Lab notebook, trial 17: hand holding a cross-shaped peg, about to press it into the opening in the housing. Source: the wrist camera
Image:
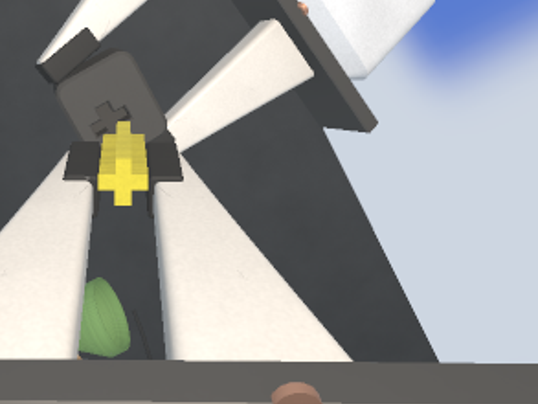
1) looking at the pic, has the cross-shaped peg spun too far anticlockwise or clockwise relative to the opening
clockwise

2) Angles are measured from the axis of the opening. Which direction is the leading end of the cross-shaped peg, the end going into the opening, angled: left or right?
right

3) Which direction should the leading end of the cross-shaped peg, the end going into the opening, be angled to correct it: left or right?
left

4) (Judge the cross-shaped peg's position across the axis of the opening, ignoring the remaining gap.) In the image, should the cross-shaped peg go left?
Yes

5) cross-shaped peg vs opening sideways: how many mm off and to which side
1.2 mm, right

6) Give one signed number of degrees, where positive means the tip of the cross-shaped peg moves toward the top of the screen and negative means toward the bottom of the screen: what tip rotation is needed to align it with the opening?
-6

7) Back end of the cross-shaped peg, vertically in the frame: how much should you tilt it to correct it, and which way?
6°, up

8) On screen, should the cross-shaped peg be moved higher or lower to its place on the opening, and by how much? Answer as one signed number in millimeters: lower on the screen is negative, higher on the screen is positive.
+2.1 mm
